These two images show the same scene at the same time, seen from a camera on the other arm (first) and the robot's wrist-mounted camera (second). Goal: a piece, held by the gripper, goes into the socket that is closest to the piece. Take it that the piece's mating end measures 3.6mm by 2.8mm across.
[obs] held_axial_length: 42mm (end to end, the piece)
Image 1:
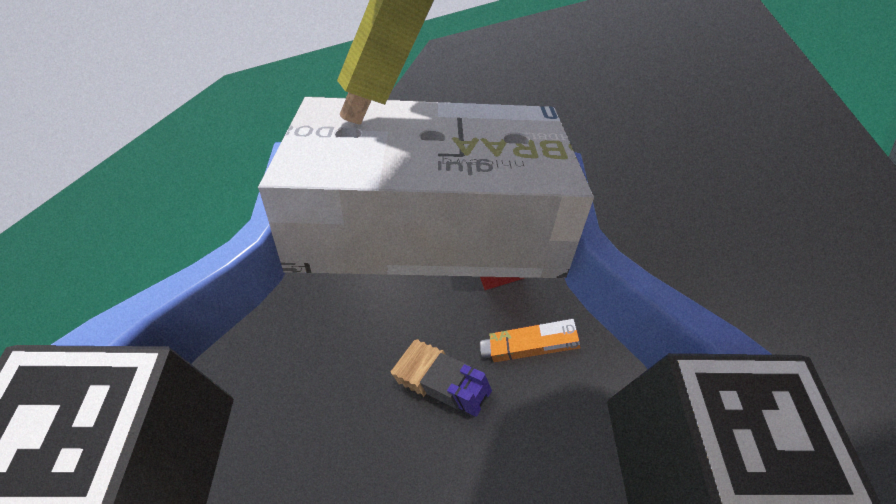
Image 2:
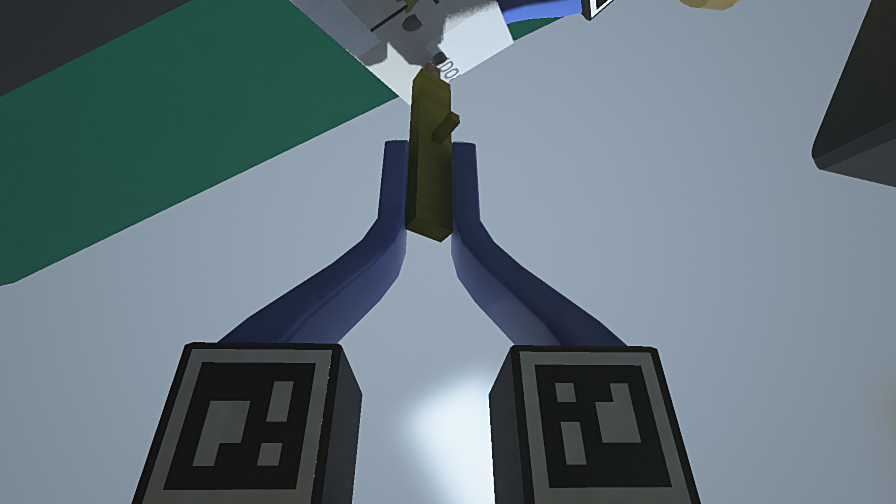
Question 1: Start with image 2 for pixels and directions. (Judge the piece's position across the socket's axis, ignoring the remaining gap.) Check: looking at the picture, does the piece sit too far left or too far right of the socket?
Too far left
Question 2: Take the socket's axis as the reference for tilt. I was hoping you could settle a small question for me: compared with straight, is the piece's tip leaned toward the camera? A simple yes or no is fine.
No
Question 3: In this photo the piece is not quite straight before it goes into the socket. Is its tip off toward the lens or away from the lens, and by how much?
Away from the lens, 25°
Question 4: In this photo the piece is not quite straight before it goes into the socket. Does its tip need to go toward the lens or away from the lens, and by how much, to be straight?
Toward the lens, 25°
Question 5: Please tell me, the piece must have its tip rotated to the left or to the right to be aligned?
To the left.
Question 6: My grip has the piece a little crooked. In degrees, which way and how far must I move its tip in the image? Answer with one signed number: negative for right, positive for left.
14°
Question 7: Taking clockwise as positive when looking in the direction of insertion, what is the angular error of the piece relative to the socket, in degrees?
-29°
